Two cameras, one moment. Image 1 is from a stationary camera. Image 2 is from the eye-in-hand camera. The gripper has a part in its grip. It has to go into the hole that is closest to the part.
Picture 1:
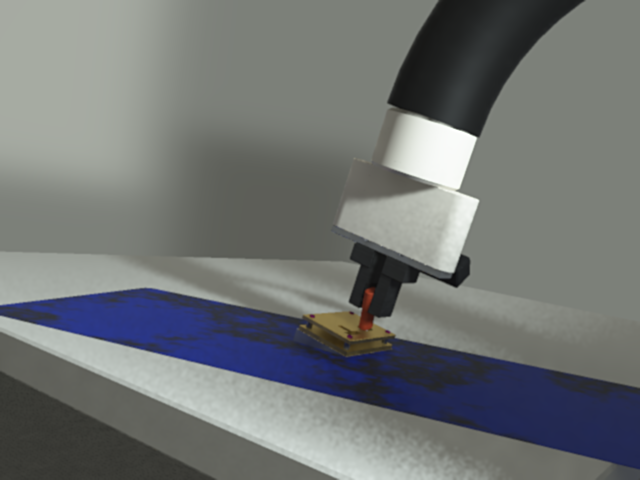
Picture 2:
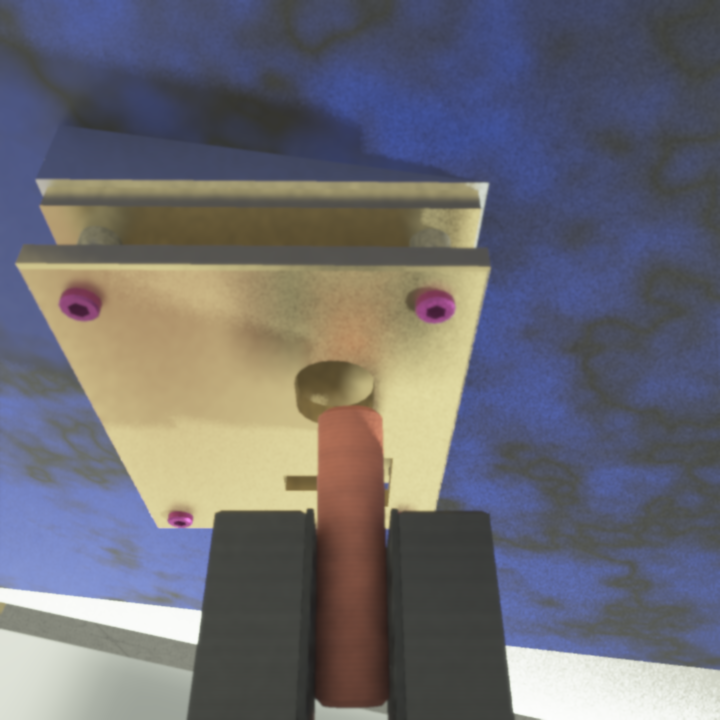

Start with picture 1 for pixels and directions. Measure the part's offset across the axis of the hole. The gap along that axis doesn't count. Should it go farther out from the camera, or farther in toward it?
Farther out from the camera, 3.8 mm.
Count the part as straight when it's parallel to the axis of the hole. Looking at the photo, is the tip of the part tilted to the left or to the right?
To the right.
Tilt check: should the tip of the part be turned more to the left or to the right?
left
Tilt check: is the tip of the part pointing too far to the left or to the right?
right
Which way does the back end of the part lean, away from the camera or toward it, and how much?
Toward the camera, 13.9 degrees.
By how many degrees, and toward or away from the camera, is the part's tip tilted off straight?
13.9 degrees, away from the camera.
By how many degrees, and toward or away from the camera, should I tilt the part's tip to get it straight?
13.9 degrees, toward the camera.
